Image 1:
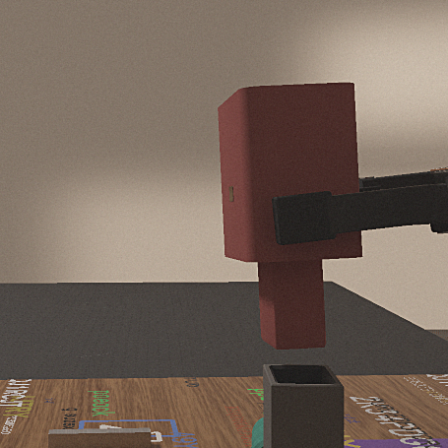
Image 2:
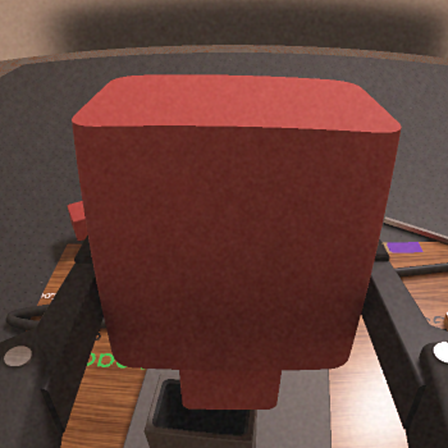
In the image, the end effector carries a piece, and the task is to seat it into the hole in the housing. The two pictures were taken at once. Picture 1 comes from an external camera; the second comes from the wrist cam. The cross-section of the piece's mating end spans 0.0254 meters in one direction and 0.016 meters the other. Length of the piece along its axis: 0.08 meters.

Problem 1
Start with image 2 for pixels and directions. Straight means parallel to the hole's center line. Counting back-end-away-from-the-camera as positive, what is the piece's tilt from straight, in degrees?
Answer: 2 degrees

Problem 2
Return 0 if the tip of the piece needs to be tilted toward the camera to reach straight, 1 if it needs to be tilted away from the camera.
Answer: 1

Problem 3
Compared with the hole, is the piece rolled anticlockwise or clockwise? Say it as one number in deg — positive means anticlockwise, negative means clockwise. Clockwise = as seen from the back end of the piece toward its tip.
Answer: 7

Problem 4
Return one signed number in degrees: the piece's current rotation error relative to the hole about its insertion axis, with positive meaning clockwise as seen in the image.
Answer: -7

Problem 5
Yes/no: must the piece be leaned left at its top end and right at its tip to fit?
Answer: yes

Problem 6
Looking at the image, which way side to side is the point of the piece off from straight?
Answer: Left

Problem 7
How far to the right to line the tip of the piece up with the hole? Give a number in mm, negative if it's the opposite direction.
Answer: -8.1

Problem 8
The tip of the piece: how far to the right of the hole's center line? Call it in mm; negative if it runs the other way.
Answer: 8.1
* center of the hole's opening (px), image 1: (301, 374)
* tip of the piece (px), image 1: (292, 343)
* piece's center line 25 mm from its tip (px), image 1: (288, 266)
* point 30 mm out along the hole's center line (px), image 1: (300, 279)
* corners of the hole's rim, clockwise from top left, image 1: (271, 365), (321, 366), (333, 383), (279, 382)
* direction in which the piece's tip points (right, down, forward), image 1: [0.05, 1.00, 0.00]
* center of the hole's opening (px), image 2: (202, 406)
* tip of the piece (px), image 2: (229, 387)
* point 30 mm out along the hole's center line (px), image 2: (194, 339)
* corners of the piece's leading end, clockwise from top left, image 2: (188, 366), (270, 367), (274, 409), (184, 408)
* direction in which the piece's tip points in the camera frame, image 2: [-0.04, 0.86, 0.51]
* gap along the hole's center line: 8.4 mm
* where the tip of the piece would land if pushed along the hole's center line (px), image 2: (230, 404)
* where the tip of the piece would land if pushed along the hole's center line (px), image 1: (292, 368)

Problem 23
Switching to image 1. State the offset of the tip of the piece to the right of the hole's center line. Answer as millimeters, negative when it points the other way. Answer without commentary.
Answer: -2.7
